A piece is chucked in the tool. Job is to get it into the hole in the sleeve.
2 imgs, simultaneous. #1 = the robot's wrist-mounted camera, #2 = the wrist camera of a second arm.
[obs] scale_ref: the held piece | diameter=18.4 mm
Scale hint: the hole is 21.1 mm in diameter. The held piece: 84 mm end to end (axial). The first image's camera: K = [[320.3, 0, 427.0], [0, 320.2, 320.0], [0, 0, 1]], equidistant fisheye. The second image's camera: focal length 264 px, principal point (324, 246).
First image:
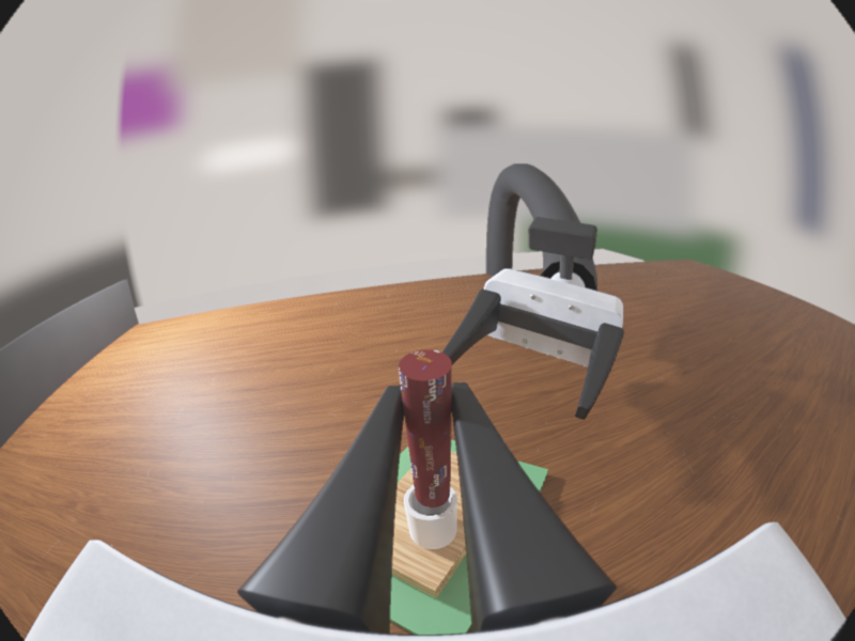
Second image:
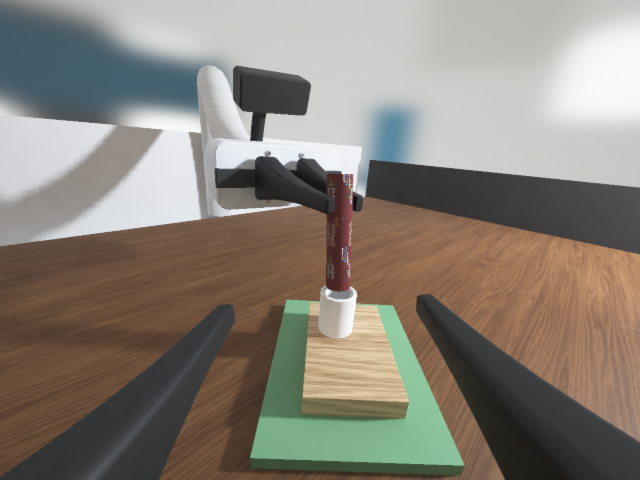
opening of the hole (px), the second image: (338, 291)
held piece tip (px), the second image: (338, 286)
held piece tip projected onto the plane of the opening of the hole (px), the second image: (337, 292)
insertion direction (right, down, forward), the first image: [0.06, 0.93, 0.37]
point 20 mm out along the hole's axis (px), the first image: (428, 475)
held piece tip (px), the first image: (432, 492)
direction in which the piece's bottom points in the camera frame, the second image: [0.00, 0.96, 0.27]
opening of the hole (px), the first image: (430, 499)
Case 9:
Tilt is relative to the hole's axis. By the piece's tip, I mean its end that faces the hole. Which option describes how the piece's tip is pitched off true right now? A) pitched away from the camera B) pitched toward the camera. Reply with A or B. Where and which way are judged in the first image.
A
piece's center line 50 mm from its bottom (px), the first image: (428, 430)
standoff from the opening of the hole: 5 mm
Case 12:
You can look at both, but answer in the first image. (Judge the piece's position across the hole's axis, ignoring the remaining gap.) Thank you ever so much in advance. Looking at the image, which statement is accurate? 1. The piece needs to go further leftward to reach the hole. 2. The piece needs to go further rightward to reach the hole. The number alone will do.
1
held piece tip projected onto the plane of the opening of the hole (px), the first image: (433, 498)
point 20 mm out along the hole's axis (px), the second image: (341, 268)
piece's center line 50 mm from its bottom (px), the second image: (339, 222)
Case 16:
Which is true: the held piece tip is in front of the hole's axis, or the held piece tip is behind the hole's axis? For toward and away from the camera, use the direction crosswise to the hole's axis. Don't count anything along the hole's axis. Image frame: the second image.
in front
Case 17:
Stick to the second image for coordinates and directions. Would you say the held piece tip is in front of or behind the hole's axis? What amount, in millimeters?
in front, 1 mm
